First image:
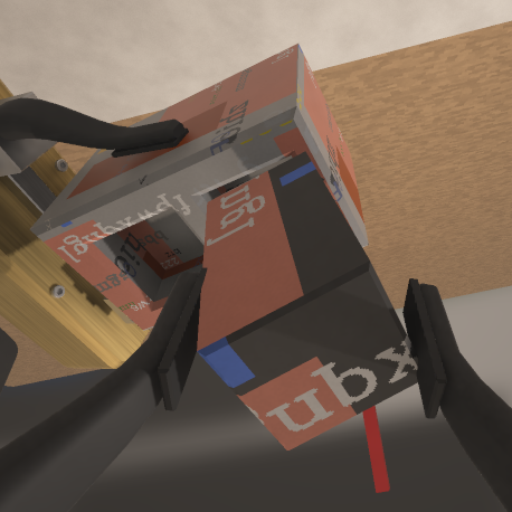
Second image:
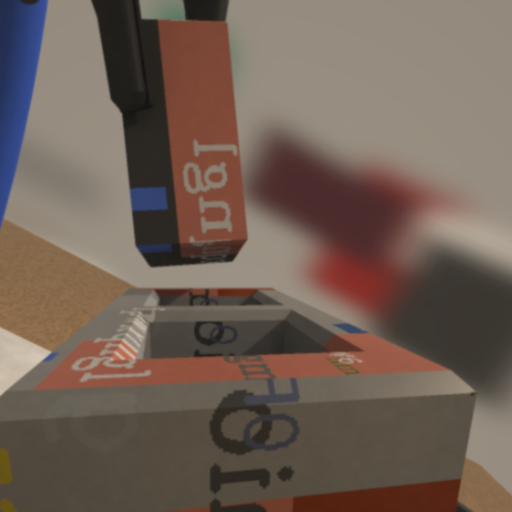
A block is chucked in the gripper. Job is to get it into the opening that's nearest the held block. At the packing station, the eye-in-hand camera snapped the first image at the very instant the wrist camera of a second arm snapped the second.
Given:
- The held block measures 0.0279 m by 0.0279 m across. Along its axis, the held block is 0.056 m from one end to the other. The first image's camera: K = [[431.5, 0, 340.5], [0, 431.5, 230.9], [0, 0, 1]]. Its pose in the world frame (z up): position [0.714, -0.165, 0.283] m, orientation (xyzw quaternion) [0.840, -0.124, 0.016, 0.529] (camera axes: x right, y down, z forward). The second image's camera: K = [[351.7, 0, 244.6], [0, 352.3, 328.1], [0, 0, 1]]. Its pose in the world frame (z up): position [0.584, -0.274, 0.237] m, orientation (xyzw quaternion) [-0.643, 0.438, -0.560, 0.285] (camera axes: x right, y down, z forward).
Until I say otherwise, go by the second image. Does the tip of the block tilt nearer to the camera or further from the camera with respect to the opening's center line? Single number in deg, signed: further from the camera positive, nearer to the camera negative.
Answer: -12.5
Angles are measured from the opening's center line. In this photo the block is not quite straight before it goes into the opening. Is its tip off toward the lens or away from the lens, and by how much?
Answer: Toward the lens, 12.5°
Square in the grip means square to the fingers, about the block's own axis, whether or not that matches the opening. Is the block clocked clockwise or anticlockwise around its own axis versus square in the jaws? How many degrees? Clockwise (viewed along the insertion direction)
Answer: 28.9° anticlockwise
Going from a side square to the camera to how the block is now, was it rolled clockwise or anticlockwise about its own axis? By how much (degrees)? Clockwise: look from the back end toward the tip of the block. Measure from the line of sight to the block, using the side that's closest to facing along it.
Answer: 1.5° anticlockwise
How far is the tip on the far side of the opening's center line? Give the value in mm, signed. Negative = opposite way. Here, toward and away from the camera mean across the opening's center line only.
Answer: 6.5
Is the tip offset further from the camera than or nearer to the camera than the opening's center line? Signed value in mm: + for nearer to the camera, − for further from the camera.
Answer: -6.5
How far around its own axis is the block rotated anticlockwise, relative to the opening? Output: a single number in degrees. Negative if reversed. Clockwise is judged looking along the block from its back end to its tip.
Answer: -0.9
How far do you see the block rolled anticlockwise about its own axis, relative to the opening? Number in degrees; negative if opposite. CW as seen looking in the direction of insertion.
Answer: -0.9
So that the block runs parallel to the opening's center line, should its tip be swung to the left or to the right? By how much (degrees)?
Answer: 5.2° left
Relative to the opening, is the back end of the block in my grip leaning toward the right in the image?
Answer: No
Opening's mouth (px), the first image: (270, 217)
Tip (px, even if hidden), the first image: (281, 218)
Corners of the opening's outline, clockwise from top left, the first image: (199, 198), (290, 158), (334, 234), (252, 266)
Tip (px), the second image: (192, 256)
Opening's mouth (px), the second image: (210, 296)
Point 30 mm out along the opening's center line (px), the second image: (210, 180)
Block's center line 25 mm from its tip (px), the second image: (184, 169)
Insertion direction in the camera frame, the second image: [-0.02, 0.97, 0.23]
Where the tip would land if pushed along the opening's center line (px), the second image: (193, 292)
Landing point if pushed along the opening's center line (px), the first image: (283, 197)
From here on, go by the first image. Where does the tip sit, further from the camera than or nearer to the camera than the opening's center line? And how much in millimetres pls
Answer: 7.4 mm nearer
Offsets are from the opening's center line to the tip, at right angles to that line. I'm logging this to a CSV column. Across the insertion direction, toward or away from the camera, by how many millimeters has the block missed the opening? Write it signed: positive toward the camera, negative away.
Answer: 7.4
